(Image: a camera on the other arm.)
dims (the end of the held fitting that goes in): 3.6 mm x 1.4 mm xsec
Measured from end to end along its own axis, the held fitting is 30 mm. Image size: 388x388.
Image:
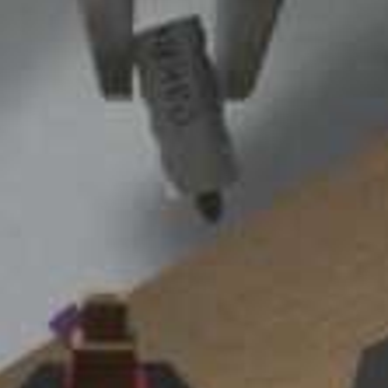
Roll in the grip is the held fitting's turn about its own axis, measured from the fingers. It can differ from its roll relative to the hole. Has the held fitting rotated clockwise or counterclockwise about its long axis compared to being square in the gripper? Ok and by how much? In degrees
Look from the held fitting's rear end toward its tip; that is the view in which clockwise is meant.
Hard to tell from this view: somewhere between 64° clockwise and 7° counterclockwise. A closer look or another angle would help.
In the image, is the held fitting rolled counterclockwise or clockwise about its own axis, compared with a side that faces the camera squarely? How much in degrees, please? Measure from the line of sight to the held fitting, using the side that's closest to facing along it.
Unclear from this view: probably between 52° clockwise and 19° counterclockwise. I'd look again from closer, or from another side.
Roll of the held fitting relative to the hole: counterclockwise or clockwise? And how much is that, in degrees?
Hard to tell from this view: probably between 42° clockwise and 29° counterclockwise. I'd look again from closer, or from another side.
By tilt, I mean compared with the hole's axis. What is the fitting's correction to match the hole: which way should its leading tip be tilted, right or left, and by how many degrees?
Left, 17 degrees
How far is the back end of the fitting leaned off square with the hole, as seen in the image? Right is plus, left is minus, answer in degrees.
-17°
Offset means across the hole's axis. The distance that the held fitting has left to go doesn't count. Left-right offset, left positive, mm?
-17 mm
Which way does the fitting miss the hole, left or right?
right
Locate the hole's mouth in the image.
(104, 297)
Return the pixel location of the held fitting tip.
(214, 222)
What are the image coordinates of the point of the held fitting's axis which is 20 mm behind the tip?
(181, 97)
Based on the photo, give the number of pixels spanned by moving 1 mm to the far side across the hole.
2.1
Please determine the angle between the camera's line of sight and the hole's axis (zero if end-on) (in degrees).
70
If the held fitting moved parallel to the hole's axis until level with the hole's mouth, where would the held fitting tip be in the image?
(210, 293)
